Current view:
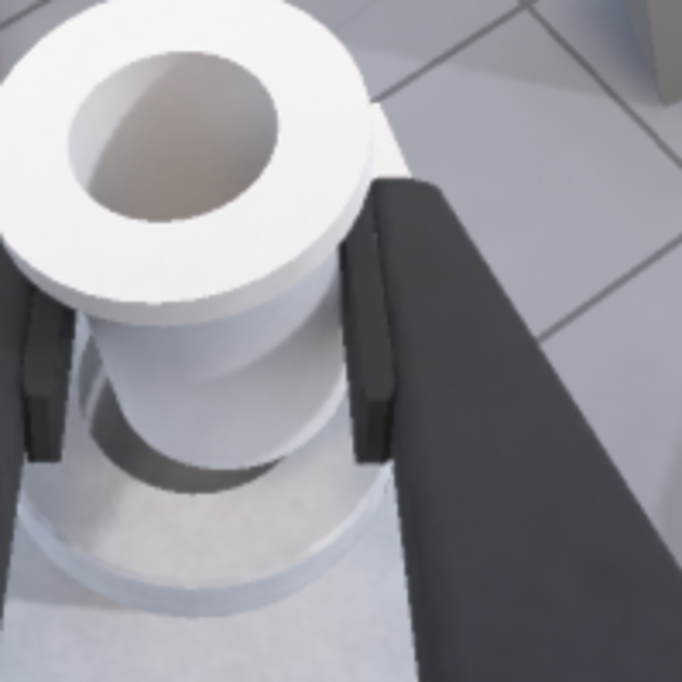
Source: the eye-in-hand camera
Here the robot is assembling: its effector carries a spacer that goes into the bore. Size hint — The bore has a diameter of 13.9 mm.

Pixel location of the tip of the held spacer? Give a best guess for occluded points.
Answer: x=231, y=361
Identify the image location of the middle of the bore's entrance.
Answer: x=196, y=381
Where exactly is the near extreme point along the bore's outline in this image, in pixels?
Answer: x=194, y=494
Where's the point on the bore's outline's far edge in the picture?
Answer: x=198, y=274
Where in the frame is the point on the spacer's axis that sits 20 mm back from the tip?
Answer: x=176, y=150
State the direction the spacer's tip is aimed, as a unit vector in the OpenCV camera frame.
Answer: [0.13, 0.53, 0.84]
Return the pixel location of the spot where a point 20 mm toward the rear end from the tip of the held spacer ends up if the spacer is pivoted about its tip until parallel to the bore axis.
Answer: x=238, y=191
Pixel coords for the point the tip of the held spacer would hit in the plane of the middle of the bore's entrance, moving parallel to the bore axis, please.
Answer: x=230, y=383
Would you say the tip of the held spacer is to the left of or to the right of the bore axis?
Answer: Right
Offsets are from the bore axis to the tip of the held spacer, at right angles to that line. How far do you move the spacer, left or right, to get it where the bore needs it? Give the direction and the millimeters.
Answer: 2.0 mm left
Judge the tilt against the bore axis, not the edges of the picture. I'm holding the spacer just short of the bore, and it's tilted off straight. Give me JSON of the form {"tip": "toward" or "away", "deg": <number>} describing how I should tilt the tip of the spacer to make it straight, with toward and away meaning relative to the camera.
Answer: {"tip": "away", "deg": 7}
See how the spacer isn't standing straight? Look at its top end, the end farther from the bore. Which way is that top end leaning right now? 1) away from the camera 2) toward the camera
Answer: 1
